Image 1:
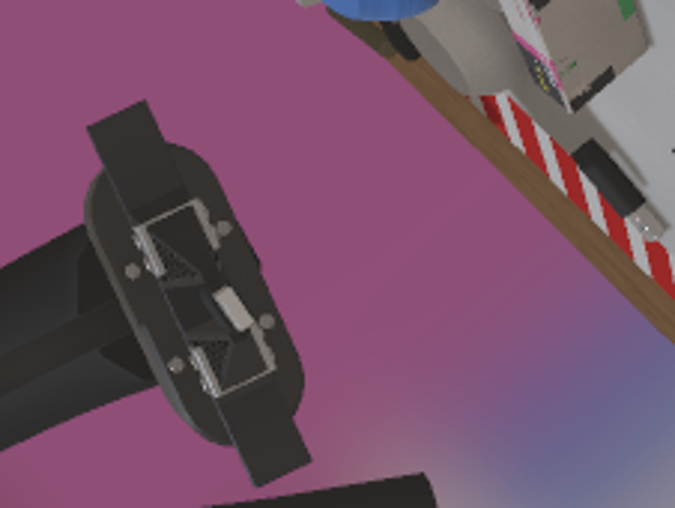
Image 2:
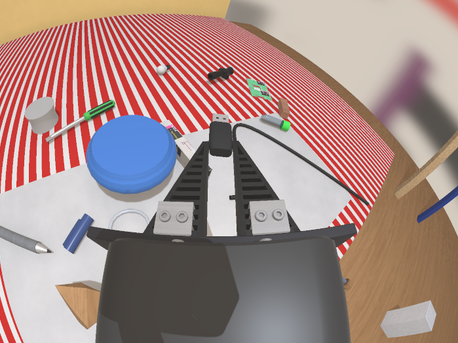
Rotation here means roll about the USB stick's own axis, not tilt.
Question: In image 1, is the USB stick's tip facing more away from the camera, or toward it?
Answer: Toward
